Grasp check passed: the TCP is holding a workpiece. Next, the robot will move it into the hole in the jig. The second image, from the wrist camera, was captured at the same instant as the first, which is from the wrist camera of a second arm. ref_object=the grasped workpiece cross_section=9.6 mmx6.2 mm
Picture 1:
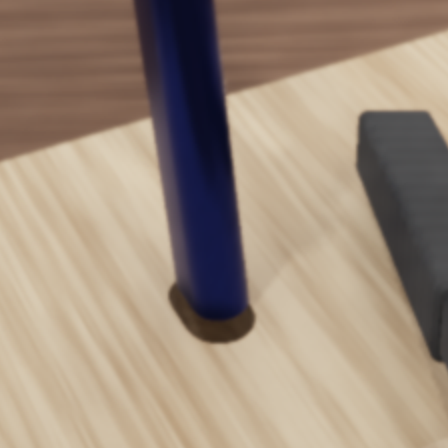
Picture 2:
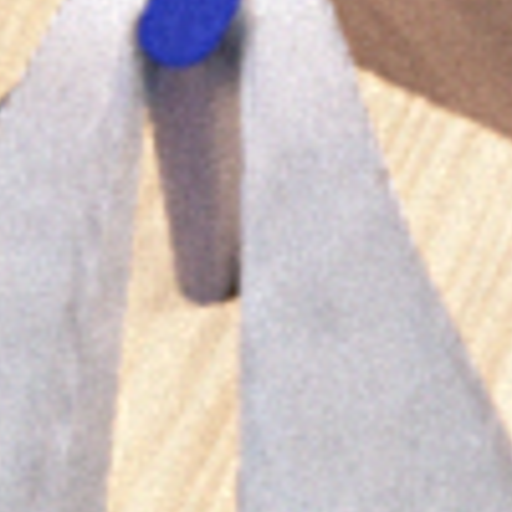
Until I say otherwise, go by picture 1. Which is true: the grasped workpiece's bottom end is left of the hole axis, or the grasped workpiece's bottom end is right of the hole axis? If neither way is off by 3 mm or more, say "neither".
neither

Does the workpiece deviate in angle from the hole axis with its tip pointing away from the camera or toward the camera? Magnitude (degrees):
2 degrees away

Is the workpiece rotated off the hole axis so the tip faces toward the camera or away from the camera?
Away

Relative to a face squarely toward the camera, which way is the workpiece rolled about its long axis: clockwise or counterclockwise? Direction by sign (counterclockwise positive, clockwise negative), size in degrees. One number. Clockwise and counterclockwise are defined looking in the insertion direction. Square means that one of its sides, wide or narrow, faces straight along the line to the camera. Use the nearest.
21

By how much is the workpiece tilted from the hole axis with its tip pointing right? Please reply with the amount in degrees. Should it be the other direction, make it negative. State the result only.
5

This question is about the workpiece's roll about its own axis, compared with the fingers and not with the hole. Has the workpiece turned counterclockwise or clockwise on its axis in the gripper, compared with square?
Clockwise

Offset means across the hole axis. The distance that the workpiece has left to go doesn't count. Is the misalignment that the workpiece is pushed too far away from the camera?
Yes

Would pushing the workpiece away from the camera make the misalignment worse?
Yes
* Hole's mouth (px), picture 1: (211, 306)
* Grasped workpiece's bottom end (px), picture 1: (212, 290)
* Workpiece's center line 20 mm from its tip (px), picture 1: (192, 141)
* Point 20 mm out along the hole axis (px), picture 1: (208, 151)
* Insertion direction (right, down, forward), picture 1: [0.05, 0.87, 0.50]
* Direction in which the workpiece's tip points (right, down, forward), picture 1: [0.14, 0.84, 0.52]
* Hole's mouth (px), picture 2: (227, 255)
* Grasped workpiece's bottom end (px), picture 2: (211, 264)
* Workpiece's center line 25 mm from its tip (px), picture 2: (207, 208)
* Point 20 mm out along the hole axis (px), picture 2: (209, 202)
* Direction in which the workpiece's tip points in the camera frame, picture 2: [0.00, 0.39, 0.92]
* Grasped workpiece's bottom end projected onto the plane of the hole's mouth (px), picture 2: (212, 265)
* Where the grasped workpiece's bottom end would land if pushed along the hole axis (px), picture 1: (212, 293)

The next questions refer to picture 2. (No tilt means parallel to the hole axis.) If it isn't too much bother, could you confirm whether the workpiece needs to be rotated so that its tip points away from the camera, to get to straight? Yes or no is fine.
No
